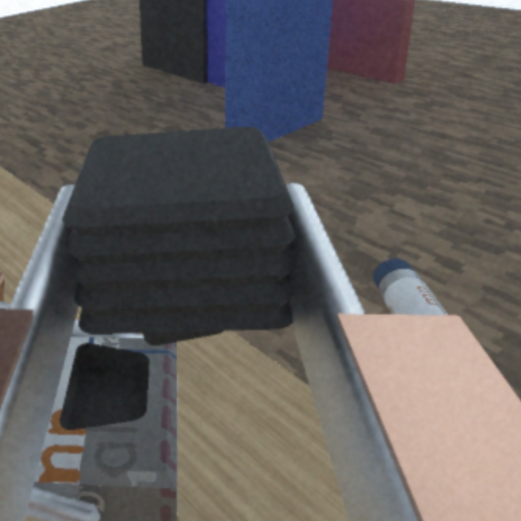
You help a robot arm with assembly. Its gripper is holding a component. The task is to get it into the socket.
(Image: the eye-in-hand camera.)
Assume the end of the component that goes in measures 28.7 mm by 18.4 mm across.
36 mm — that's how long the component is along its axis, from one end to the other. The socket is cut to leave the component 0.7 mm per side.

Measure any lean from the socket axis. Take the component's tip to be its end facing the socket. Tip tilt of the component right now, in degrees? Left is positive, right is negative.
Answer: -3°
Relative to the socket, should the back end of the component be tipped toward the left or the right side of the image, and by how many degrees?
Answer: Toward the right side, 3 degrees
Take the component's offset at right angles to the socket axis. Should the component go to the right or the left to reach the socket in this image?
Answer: The left
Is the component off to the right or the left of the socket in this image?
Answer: The right
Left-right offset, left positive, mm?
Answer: -19.0 mm
